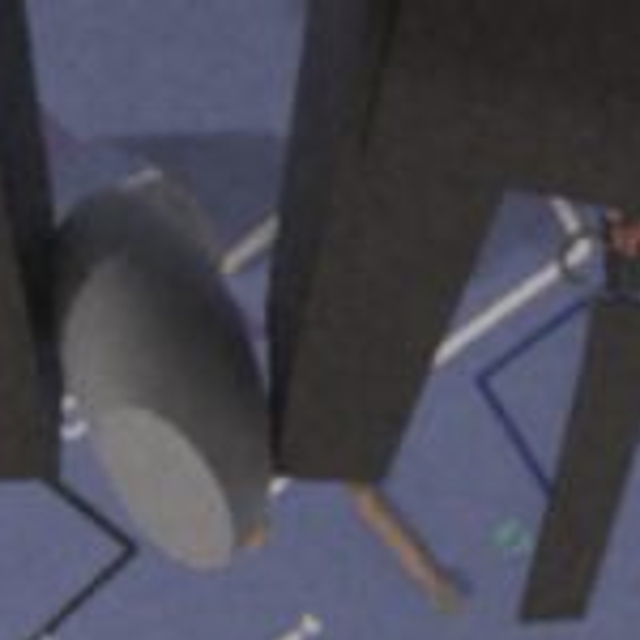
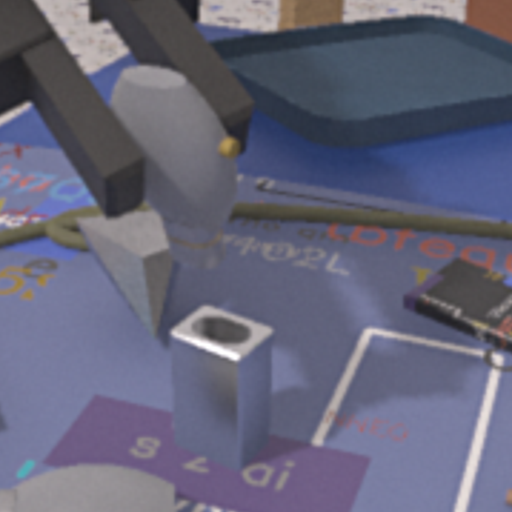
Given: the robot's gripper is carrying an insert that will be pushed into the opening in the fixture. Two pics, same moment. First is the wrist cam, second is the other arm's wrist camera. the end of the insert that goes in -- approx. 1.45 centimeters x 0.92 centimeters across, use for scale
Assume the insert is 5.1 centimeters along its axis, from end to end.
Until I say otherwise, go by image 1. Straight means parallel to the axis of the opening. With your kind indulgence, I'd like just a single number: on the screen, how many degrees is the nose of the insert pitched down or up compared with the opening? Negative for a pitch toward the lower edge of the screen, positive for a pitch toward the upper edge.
+8°
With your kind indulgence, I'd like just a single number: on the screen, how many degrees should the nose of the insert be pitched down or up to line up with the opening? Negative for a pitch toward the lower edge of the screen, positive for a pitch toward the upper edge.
-8°
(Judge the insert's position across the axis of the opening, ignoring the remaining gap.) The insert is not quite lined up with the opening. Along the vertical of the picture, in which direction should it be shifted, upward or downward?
Downward
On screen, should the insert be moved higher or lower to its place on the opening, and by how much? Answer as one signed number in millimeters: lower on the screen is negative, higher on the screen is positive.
-7.7 mm
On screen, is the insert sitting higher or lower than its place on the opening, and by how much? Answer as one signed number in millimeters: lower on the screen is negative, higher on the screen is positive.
+7.7 mm
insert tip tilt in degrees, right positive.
16
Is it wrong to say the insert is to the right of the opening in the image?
Yes
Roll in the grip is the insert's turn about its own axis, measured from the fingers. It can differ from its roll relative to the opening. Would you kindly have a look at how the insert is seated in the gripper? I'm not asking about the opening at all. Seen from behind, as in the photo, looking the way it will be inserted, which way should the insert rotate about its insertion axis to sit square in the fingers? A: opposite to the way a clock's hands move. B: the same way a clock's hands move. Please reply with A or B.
B
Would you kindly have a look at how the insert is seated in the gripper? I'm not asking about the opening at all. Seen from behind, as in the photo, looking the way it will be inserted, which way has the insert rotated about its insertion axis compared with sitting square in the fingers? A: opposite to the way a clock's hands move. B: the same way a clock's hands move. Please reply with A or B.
A
